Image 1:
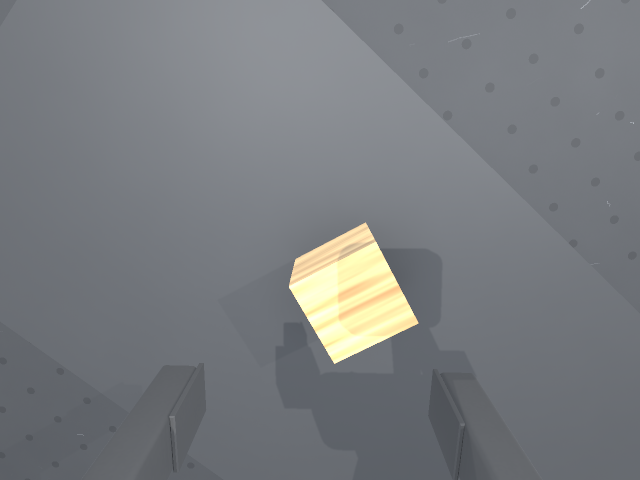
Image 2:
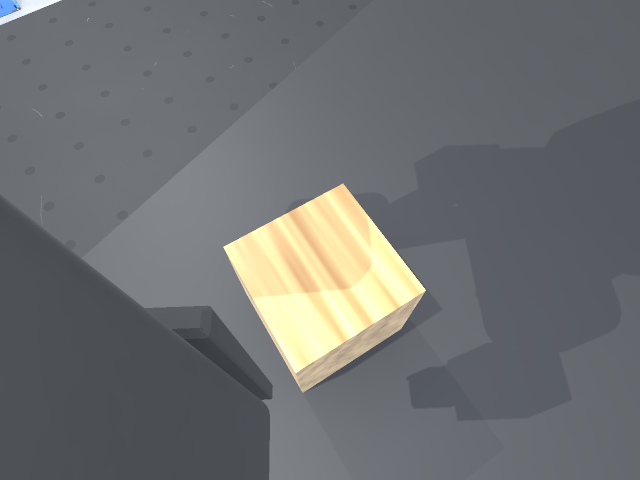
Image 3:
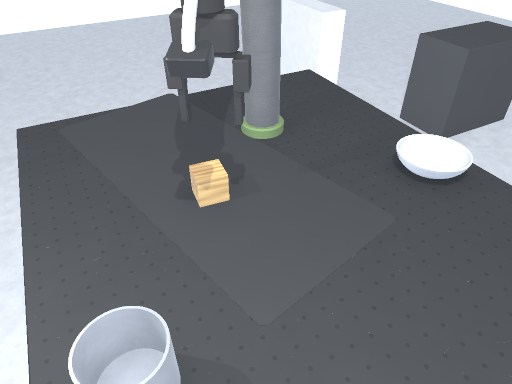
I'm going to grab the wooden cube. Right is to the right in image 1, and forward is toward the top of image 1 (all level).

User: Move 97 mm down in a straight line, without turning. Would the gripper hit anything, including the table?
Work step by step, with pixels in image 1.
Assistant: Path of the gripper's tip: [317, 389] to [320, 276]
Height above the table: 142 mm to 44 mm
After 93 mm, a finger hits the wooden cube at [385, 267].
Answer: Yes
